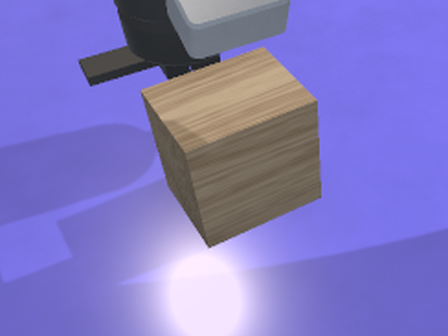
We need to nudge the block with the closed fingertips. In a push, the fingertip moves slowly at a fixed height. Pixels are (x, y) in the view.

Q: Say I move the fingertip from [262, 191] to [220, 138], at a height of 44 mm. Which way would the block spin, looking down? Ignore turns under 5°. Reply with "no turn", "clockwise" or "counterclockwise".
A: clockwise
